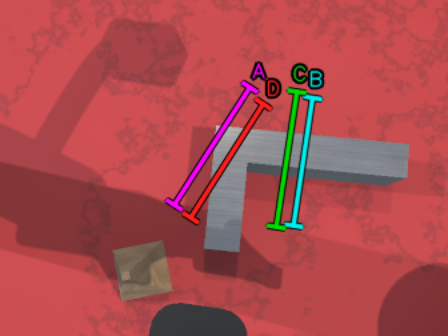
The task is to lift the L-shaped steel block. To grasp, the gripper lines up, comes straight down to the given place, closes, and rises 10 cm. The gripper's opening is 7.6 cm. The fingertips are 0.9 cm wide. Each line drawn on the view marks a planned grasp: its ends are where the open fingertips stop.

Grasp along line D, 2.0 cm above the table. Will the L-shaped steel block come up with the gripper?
No.
